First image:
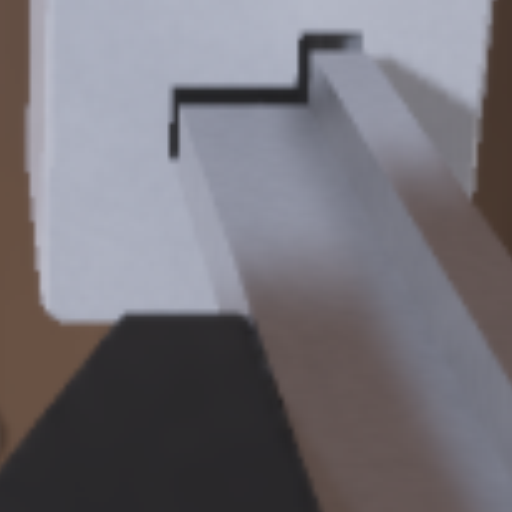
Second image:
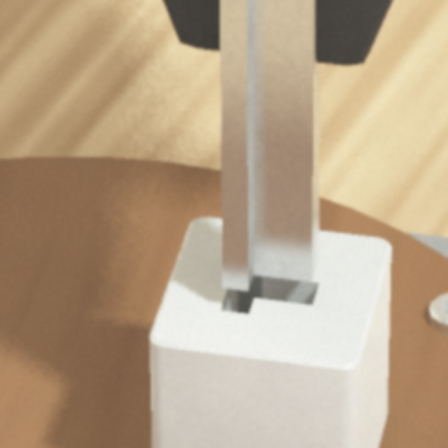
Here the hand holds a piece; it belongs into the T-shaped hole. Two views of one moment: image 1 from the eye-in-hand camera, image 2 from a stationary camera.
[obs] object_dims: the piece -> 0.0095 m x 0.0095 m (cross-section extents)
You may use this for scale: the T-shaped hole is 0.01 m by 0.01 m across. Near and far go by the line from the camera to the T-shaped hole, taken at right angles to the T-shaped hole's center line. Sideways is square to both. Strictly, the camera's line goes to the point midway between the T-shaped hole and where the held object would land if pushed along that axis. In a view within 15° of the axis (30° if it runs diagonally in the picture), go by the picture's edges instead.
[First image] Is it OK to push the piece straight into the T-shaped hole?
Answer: Yes. It's lined up and straight, so guide it straight in.
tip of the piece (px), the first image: [269, 140]
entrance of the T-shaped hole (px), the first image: [263, 123]
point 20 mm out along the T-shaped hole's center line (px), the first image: [319, 243]
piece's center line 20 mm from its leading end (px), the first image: [328, 267]
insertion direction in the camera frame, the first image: [0.00, -0.42, 0.91]
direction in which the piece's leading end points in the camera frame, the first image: [0.00, -0.42, 0.91]
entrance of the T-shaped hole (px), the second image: [272, 288]
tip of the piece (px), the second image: [273, 266]
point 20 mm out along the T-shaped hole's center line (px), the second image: [272, 144]
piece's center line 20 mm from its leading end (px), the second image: [273, 121]
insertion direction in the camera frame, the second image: [-0.02, 0.83, 0.55]
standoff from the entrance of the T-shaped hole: 3.1 mm
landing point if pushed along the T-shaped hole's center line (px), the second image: [273, 288]
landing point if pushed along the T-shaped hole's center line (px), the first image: [262, 124]
